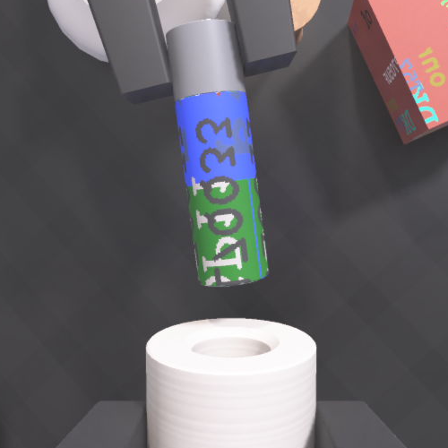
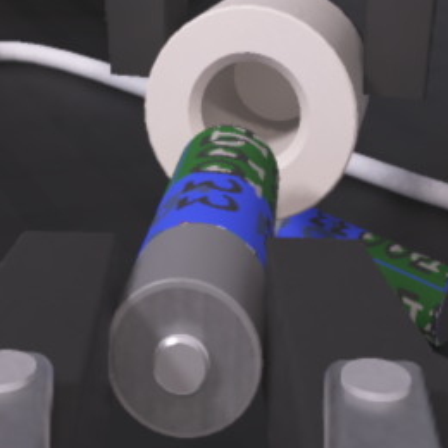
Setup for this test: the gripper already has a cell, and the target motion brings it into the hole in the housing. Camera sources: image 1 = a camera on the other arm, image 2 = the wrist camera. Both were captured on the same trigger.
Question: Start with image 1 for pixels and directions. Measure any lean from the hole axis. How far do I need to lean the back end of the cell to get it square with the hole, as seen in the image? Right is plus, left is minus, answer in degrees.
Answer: 7.4°
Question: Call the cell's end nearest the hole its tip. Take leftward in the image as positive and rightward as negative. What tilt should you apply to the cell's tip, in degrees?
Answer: 7.4°
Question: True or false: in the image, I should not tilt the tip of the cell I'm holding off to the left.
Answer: False
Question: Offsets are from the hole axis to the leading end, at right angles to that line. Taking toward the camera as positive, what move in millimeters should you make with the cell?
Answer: 6 mm
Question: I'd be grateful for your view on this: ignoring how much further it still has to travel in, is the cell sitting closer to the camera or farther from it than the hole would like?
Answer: farther
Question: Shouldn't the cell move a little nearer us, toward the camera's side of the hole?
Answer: Yes
